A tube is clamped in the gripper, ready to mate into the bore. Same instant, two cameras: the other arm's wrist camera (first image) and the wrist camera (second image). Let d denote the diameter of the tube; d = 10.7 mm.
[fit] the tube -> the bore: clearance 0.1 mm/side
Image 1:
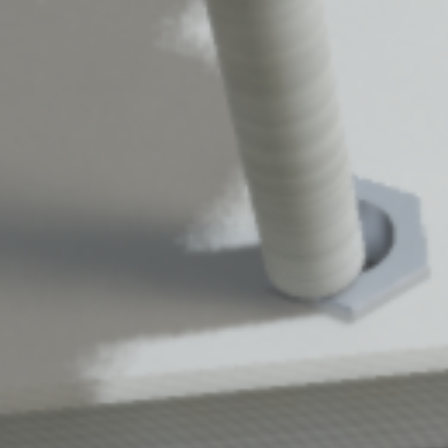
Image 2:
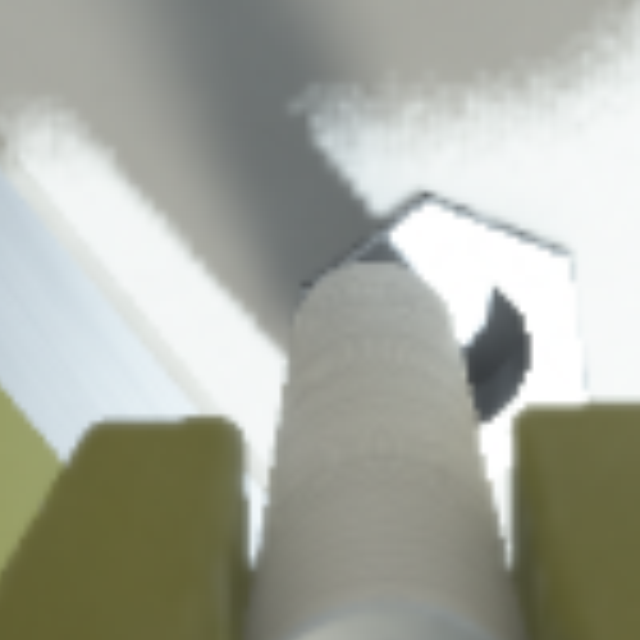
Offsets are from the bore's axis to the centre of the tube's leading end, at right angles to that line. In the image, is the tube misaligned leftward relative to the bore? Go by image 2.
Yes

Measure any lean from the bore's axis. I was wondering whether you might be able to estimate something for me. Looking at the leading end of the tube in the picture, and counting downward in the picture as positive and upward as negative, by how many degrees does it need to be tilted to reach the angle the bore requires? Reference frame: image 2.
-4.4°

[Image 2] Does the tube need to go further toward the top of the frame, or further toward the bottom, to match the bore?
Further toward the bottom

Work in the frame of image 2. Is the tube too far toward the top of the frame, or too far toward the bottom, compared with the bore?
Too far toward the top

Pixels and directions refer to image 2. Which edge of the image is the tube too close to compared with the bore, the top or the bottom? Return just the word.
top
